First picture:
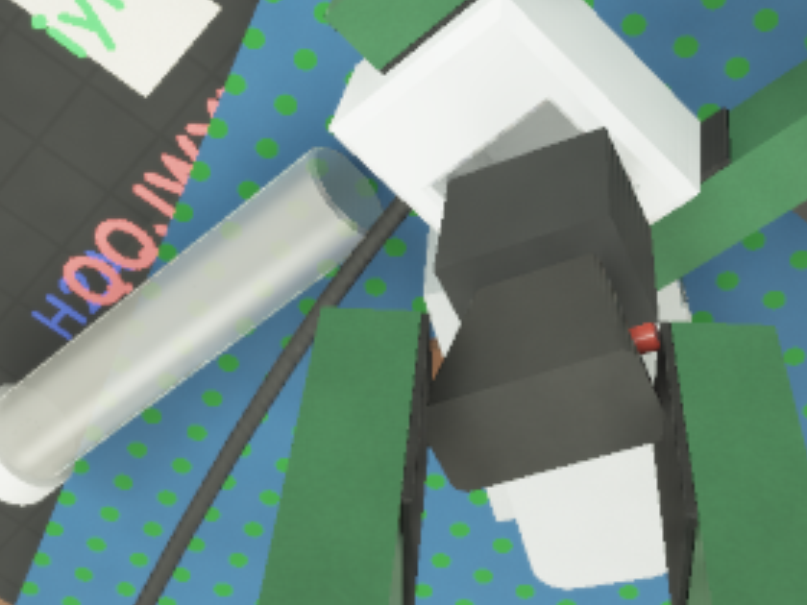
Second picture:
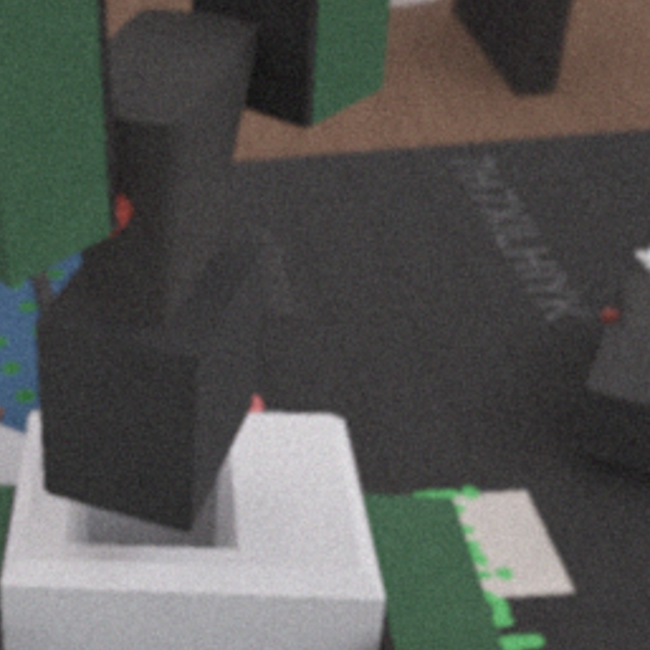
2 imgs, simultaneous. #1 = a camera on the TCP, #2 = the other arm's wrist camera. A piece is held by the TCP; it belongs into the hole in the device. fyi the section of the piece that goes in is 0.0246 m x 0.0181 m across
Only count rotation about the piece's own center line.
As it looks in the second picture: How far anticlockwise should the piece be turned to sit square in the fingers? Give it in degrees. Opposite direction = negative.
-24.3
